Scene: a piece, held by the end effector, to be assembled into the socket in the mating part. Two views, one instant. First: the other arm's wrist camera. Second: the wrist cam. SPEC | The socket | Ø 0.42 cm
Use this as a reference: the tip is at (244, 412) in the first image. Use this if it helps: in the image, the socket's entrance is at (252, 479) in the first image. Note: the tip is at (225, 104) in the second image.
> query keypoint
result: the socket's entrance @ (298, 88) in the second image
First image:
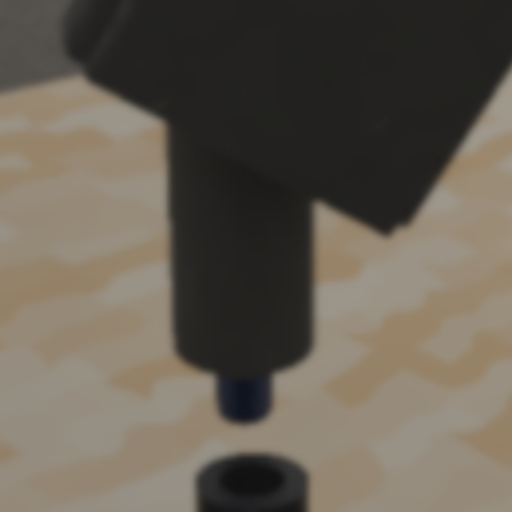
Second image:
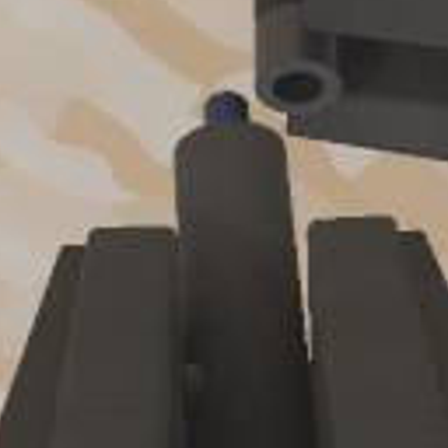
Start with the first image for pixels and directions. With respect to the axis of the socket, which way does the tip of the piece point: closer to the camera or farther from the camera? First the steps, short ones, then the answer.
Tip at (244, 412)
10 mm back along its center line: (242, 271)
If it were straight, that would be at (241, 267)
The difference has a component of 4.2 px closer to the camera
At about 6.41 px/mm, that's 4.2 / 6.41 = 0.7 mm
Its back end leans asin(0.7 / 10) = 4° that way, so its tip points farther from the camera
So: Farther

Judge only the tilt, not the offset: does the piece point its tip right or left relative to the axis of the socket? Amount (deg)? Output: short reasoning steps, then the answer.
Tip at (244, 412)
10 mm back along its center line: (242, 271)
If it were straight, that would be at (241, 267)
The difference has a component of 0.8 px right
At about 16.39 px/mm, that's 0.8 / 16.39 = 0.0 mm
Its back end leans asin(0.0 / 10) = 0° that way
So: 0°

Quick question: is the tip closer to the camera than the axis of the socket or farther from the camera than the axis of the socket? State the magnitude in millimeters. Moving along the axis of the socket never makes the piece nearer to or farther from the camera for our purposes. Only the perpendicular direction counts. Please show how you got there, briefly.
The first image: tip at (244, 412), socket at (252, 479)
The second image: tip at (225, 104), socket at (298, 88)
Let g be the gap along the axis, d the offset away from the first image's camera, and s the offset to the right in the first image
s ≈ -0.4 mm
In the first image it looks 4.3 mm out along the axis: 0.87 g + 0.5 d = 4.3
In the second image it looks -5.8 mm across the axis (right is positive): -0.99 d + 0.11 s = -5.8
Solving: g = 1.6 mm, d = 5.8 mm
So: Farther, 5.8 mm
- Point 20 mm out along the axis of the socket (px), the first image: (246, 171)
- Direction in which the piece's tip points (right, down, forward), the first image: [0.01, 0.92, 0.40]
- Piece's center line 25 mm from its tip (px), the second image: (247, 377)
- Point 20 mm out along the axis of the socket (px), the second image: (304, 298)
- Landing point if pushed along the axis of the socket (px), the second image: (225, 88)
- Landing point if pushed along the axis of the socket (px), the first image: (245, 434)
